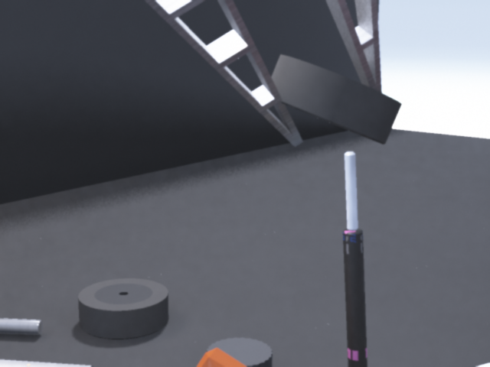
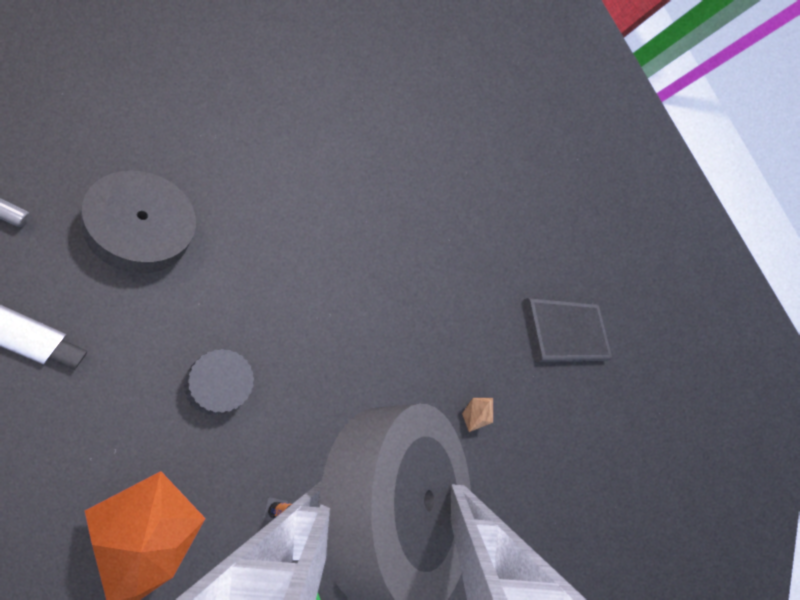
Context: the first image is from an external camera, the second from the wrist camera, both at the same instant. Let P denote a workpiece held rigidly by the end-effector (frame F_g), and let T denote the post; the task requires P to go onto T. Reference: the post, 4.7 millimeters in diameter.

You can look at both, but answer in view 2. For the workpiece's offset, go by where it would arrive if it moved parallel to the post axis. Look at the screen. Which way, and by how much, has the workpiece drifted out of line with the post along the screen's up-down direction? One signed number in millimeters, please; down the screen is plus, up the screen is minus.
-9.4 mm

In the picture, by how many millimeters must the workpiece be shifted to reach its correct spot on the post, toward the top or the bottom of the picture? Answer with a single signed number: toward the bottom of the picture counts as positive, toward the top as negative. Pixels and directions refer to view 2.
+9.4 mm

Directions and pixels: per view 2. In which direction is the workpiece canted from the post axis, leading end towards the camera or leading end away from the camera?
Towards

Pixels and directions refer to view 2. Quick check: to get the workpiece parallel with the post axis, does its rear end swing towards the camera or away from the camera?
Towards

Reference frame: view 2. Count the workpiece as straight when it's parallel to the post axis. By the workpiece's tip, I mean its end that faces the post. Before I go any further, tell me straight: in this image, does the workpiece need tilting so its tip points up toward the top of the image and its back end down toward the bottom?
Yes

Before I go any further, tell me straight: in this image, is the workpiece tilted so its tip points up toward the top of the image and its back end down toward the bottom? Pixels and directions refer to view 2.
No

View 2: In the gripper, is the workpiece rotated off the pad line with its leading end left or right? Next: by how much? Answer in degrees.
53° left

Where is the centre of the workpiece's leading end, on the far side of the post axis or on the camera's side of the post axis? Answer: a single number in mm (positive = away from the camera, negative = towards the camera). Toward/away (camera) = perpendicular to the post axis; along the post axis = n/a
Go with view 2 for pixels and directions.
-9.2

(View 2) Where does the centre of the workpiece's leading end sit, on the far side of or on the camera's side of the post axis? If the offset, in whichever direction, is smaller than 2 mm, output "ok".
Camera's side

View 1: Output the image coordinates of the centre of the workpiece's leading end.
(323,120)

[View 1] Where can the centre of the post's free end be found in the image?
(349,152)

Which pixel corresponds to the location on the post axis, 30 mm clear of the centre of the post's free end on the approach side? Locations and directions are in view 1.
(347,83)

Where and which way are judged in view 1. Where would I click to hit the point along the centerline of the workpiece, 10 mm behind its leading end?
(332,99)

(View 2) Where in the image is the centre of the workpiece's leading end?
(378,498)

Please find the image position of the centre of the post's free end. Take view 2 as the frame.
(380,529)

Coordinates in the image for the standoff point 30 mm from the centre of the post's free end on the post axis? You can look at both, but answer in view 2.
(426,537)

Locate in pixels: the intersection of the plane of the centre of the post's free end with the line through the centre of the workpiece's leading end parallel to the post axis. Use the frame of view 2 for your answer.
(361,497)

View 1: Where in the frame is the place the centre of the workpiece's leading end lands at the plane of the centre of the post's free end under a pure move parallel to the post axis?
(325,150)

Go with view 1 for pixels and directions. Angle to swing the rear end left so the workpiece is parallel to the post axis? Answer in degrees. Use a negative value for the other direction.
25
